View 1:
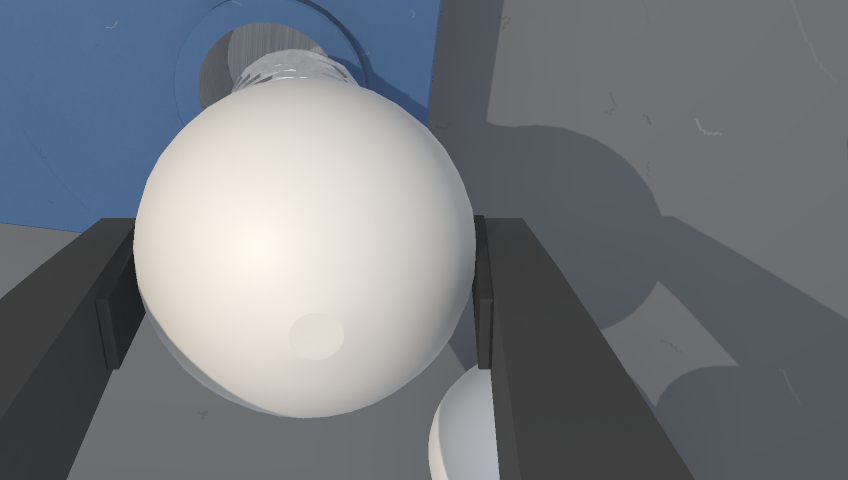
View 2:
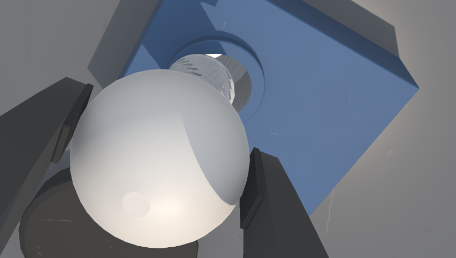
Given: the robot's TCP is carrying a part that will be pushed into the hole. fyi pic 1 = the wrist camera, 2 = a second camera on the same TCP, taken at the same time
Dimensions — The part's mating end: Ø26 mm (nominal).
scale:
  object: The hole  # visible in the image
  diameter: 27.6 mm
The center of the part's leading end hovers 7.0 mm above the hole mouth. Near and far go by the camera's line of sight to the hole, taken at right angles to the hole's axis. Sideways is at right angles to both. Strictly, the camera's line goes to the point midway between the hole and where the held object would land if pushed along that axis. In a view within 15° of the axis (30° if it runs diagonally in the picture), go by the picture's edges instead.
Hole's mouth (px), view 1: [269, 93]
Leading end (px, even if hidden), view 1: [296, 112]
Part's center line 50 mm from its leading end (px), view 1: [306, 231]
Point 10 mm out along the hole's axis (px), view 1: [259, 108]
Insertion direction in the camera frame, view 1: [0.04, -0.40, 0.92]
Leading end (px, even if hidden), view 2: [200, 87]
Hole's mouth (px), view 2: [214, 87]
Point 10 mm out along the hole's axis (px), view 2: [214, 100]
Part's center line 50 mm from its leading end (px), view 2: [166, 149]
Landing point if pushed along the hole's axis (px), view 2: [200, 78]
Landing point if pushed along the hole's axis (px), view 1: [301, 102]

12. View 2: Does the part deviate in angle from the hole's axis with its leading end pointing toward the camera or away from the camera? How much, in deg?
Away, 7°

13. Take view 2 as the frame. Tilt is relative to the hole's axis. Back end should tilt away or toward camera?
away

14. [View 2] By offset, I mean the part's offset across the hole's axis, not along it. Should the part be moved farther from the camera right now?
Yes

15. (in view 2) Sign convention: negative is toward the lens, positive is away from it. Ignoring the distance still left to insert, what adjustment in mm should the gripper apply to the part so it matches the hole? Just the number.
3.6

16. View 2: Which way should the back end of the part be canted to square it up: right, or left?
It should be canted right.

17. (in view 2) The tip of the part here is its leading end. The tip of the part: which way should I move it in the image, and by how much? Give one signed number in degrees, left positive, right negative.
9°
